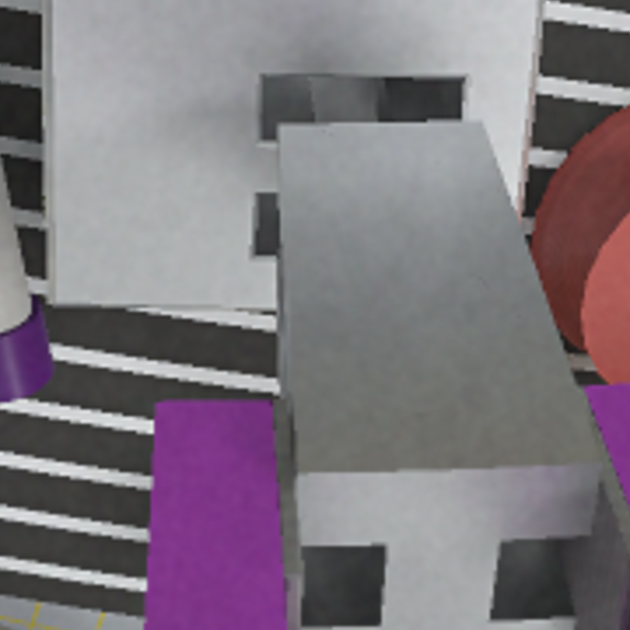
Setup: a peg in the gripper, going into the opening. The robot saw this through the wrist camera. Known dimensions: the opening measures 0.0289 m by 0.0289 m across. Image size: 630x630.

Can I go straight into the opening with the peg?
No. Roll the peg 2.1 degrees clockwise, as seen from its rear end. Shift the peg 1 mm to the left and 1 mm away from the viewer. Then slide it straight in.
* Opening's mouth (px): (358, 171)
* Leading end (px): (377, 214)
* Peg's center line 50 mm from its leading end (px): (414, 427)
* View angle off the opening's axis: 26.7 degrees
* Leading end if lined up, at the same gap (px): (369, 220)
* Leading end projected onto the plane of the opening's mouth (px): (366, 165)
